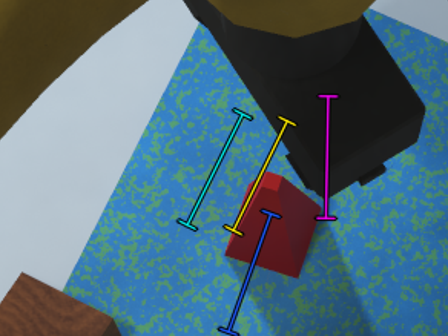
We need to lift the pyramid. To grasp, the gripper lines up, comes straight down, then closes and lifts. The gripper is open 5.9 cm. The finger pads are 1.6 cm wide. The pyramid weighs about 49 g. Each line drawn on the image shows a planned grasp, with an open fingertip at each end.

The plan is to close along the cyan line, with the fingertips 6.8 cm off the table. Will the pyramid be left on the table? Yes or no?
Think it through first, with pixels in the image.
Open fingertips: (187, 225) and (242, 114)
Way in: clear.
Between the pads: nothing. They close 1.3 cm to the side of it.
Answer: Yes
